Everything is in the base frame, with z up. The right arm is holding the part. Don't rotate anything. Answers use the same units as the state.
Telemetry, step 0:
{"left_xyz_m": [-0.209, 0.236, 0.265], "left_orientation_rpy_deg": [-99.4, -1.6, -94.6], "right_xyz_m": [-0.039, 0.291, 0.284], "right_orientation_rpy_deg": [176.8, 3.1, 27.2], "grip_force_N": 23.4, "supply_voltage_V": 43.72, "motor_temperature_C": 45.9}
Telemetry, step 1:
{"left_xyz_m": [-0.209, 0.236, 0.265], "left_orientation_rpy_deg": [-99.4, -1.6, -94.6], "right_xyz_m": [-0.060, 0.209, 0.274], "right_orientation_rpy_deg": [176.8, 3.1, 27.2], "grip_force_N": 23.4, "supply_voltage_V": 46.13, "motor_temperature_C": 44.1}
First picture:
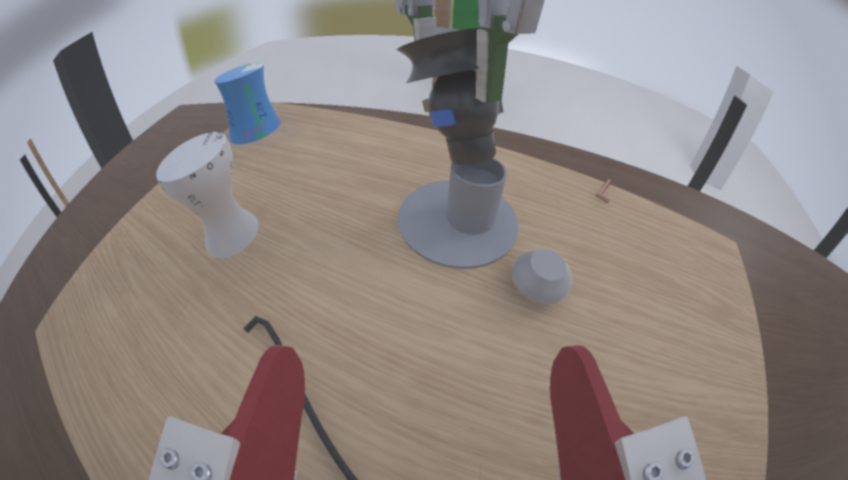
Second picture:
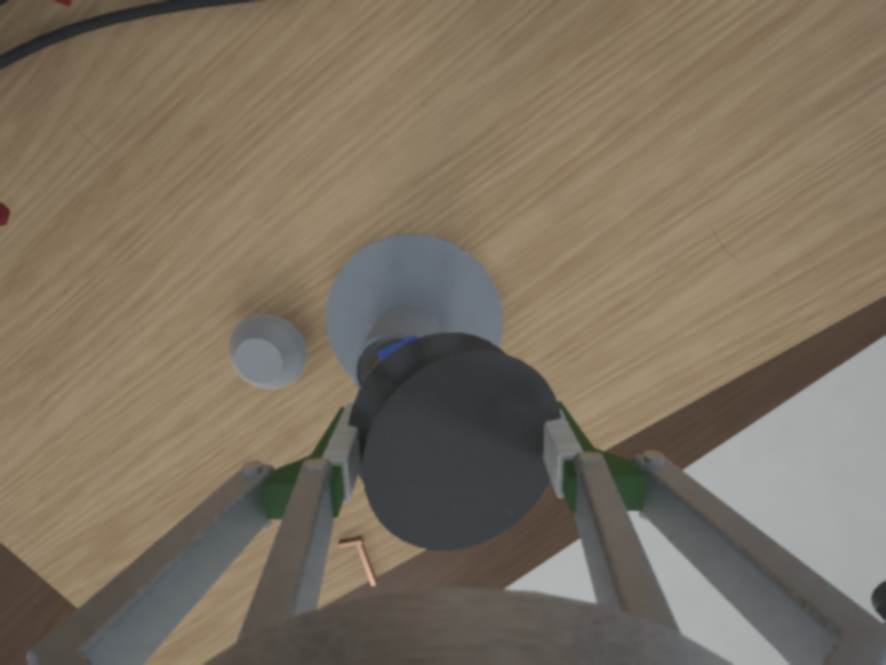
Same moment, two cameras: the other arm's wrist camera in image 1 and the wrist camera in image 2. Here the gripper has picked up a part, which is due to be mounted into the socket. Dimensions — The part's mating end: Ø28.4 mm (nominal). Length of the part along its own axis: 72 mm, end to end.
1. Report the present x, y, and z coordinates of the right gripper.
[-0.060, 0.209, 0.274]
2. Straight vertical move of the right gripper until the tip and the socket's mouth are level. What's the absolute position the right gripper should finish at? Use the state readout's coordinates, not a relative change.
[-0.060, 0.209, 0.266]
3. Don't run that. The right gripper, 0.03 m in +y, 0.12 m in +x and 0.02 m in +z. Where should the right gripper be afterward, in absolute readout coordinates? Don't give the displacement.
[0.060, 0.239, 0.294]
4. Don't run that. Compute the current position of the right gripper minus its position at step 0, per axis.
[-0.021, -0.082, -0.010]
